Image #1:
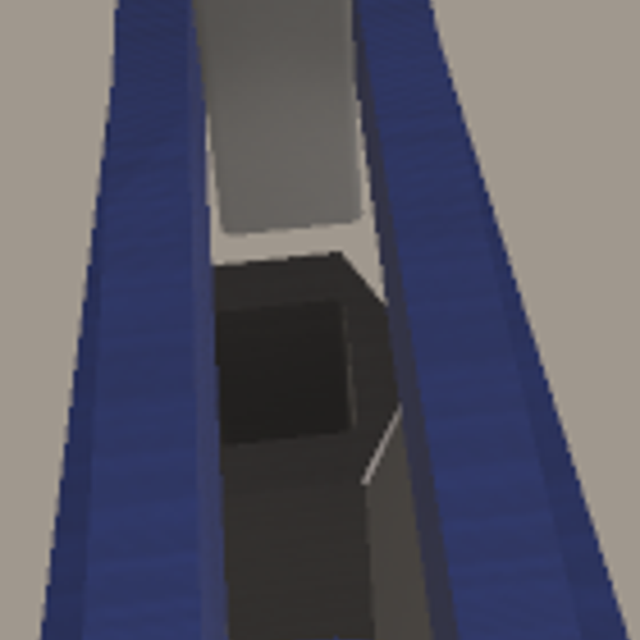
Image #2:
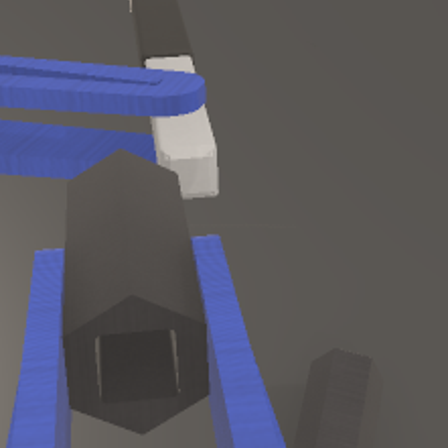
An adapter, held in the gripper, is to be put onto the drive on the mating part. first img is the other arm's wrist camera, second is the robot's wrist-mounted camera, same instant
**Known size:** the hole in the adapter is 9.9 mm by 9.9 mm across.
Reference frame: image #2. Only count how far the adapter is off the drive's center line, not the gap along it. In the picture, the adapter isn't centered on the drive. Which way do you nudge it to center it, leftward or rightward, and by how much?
Rightward, 11.3 mm
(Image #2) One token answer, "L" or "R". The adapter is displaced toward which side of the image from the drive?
L
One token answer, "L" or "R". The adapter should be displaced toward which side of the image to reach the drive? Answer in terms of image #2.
R
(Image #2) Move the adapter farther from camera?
No
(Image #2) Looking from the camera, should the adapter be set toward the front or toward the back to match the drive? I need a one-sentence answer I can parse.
It should be set toward the front.
